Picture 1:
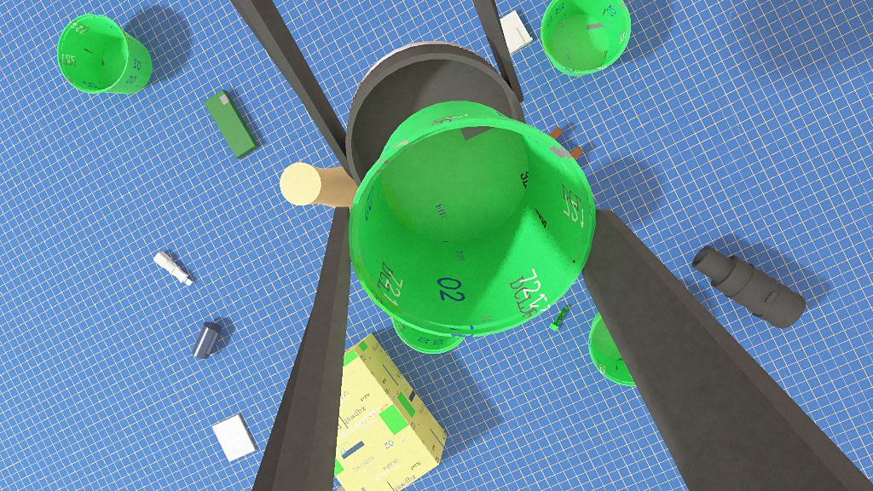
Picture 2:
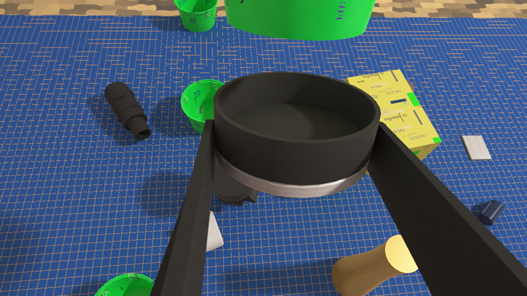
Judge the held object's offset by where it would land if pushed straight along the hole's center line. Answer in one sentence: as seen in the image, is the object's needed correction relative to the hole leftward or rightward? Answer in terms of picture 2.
Its needed correction is rightward.
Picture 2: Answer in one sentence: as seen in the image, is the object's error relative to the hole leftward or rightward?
Its error is leftward.
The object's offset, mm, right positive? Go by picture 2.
-3.1 mm
